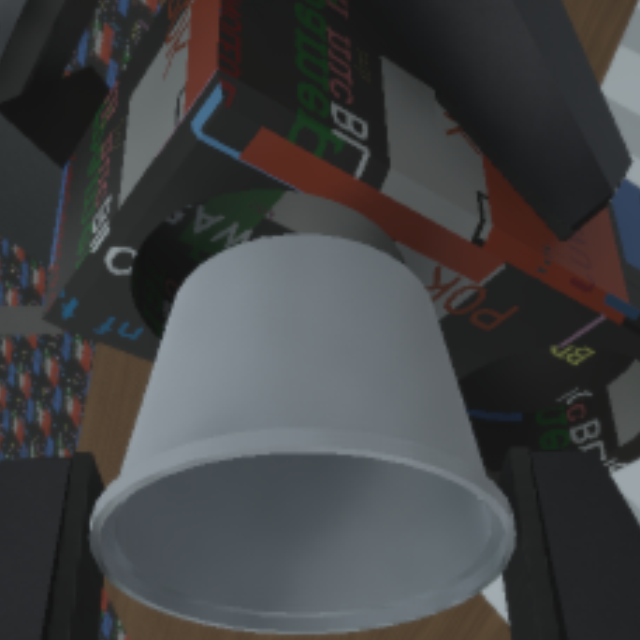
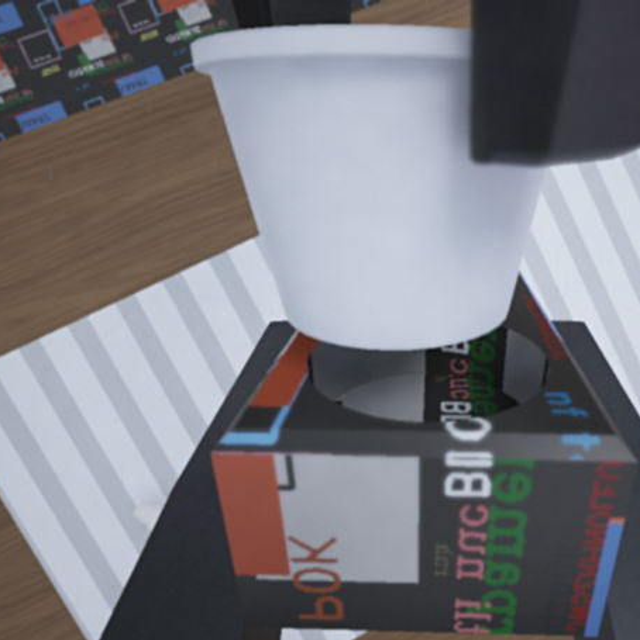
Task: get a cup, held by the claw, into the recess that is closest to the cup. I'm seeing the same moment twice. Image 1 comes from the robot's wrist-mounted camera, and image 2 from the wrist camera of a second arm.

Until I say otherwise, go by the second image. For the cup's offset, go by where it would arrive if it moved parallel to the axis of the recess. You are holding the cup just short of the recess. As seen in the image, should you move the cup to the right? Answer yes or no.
Yes

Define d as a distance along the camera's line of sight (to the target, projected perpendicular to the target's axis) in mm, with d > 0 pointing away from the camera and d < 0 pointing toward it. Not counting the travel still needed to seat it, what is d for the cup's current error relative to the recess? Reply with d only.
2.1

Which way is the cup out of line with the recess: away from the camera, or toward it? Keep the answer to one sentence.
It is out of line away from the camera.

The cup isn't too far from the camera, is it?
Yes, it is.
